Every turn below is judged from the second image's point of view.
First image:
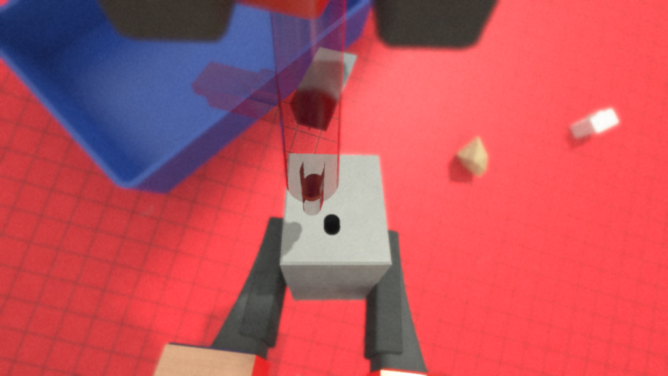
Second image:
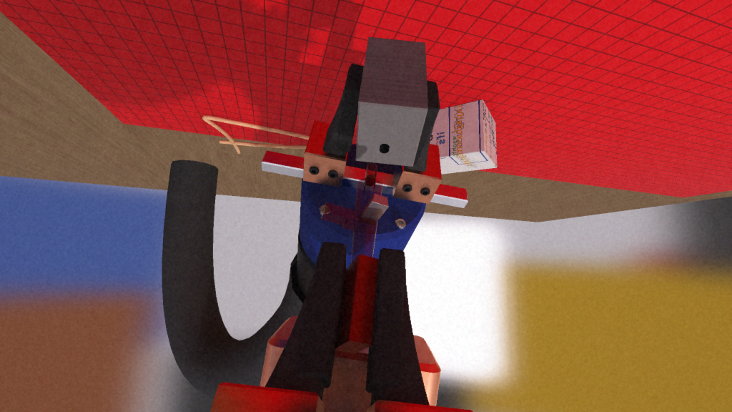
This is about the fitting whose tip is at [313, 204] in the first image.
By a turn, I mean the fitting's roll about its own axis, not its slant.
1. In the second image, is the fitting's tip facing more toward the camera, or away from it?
Away

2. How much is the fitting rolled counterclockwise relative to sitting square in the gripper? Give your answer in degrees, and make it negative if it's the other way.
-18
